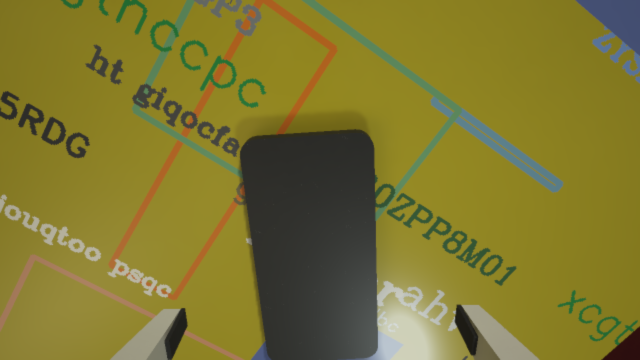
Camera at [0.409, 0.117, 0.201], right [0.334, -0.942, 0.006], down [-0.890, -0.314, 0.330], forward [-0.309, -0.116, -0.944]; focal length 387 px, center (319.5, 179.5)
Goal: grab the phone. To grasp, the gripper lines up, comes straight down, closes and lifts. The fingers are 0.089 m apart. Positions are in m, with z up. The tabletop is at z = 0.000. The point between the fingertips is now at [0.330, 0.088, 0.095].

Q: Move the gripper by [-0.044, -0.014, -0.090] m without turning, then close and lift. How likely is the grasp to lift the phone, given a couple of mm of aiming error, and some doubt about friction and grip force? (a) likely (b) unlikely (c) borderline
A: a

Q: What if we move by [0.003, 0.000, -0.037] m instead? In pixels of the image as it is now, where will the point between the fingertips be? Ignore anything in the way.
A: [322, 251]

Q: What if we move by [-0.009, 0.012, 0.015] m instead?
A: [274, 359]
